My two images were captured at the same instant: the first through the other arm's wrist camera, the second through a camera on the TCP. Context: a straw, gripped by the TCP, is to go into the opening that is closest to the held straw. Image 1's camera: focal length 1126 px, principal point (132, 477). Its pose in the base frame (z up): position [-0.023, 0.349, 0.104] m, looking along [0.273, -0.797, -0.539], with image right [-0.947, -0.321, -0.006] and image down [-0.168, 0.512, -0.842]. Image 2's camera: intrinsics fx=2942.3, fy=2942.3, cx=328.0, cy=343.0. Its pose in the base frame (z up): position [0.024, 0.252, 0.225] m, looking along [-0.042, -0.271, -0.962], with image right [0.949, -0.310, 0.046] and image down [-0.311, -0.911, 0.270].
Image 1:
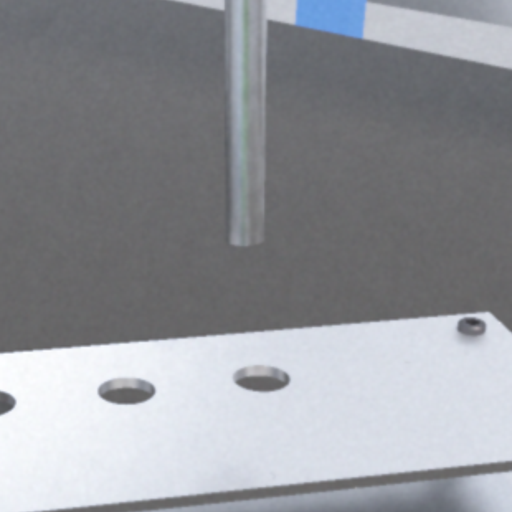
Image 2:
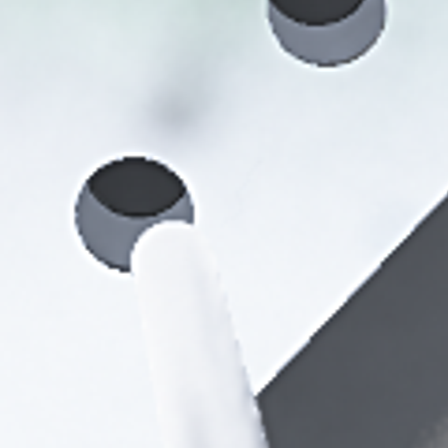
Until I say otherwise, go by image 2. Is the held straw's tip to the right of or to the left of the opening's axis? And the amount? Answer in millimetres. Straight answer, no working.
right, 3 mm

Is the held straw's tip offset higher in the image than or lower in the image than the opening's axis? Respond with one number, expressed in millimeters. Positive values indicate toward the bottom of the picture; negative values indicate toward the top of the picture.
-2

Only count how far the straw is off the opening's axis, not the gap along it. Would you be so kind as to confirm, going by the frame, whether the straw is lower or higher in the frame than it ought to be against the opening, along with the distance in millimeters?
Higher, 2 mm
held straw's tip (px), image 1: (244, 239)
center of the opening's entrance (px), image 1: (261, 378)
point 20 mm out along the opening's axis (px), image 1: (269, 243)
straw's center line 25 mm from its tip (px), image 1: (245, 37)
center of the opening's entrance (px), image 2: (134, 215)
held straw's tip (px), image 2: (173, 261)
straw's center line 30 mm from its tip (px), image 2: (207, 412)
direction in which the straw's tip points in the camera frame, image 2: [-0.11, -0.29, 0.95]
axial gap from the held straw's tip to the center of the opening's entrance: 20 mm
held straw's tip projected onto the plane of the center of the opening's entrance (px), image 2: (174, 188)
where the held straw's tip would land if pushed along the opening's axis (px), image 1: (237, 377)

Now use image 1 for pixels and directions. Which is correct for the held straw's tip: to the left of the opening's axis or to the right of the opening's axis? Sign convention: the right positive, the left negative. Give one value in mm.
-3

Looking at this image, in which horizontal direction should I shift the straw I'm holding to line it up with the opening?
To the right.
